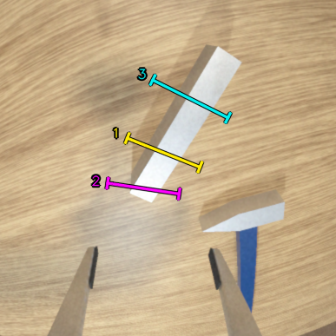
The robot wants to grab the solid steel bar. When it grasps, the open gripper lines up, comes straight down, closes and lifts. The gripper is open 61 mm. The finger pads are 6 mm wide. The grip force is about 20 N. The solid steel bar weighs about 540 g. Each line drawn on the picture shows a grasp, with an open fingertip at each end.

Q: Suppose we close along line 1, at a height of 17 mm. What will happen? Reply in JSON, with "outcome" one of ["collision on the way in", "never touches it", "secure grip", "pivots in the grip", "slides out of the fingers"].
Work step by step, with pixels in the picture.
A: Open fingertips: (127, 138) and (199, 167)
Way in: clear.
The fingers overlap it by 14 mm from their tips.
Width at the pads: 18 mm
Once gripped, the pads press on it head-on.
Weight: about 540 g
Center of mass: (179, 123), 25 mm horizontally from the middle of where it's gripped
The pads can hold that.
Answer: {"outcome": "secure grip"}
